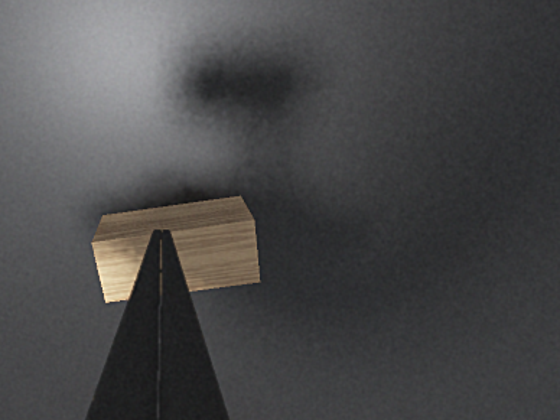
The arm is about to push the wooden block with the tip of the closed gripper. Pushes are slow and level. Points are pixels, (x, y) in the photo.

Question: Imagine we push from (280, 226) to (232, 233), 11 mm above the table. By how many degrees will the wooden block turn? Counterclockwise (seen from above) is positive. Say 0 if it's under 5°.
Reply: 0

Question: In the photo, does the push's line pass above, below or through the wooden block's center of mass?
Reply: Through it

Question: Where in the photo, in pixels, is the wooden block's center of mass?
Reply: (176, 246)

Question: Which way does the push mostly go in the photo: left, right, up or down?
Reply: left
